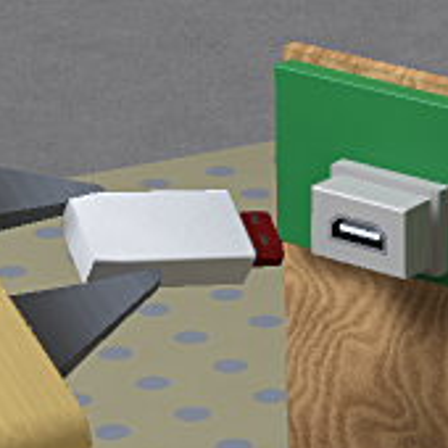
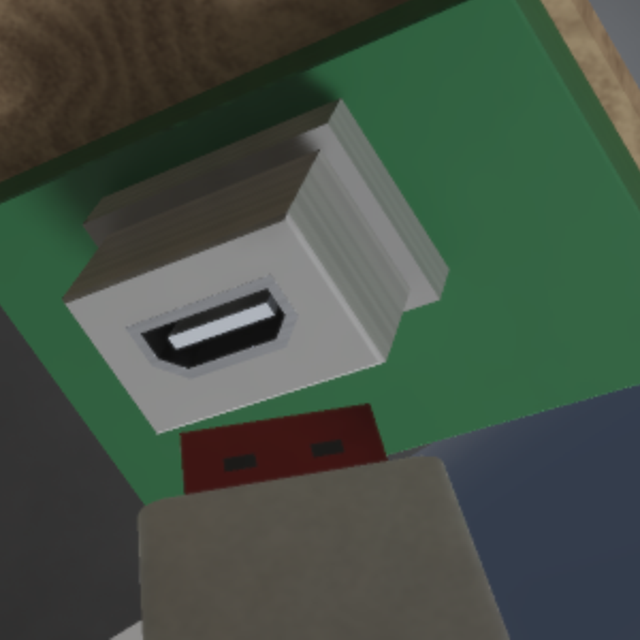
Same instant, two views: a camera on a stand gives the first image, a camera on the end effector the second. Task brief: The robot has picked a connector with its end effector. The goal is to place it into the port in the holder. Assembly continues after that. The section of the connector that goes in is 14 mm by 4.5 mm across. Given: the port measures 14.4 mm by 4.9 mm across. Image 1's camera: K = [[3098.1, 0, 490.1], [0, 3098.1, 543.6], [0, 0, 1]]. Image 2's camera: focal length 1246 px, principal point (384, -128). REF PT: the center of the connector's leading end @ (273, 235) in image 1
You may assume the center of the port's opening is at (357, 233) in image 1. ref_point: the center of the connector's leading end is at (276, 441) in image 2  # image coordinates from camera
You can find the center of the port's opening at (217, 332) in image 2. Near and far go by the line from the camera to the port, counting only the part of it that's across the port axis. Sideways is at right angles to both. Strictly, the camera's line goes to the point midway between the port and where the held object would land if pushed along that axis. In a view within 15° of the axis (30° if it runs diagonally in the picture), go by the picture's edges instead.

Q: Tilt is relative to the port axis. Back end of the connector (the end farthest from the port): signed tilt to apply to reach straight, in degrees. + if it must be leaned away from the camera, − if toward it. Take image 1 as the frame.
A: -19°
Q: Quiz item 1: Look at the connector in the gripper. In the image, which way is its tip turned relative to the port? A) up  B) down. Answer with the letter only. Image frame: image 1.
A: B
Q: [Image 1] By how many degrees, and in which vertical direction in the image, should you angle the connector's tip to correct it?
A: 20° up
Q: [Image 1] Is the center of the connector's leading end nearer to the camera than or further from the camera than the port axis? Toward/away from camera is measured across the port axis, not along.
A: Further
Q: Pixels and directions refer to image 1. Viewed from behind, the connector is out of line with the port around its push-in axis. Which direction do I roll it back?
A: Counterclockwise
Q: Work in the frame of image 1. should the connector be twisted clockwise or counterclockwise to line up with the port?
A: counterclockwise
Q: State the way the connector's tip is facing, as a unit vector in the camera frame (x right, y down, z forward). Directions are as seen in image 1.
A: [0.86, -0.08, 0.50]
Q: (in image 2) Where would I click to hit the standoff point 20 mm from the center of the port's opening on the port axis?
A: (118, 518)
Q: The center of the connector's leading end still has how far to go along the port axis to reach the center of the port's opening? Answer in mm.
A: 15 mm
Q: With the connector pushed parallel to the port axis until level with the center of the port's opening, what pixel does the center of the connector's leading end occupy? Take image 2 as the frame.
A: (333, 306)
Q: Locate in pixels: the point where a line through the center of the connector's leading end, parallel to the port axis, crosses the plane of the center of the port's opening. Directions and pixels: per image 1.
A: (315, 216)
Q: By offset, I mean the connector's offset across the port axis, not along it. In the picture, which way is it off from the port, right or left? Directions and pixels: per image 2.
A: right
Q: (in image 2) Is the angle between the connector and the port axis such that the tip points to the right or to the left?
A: Left
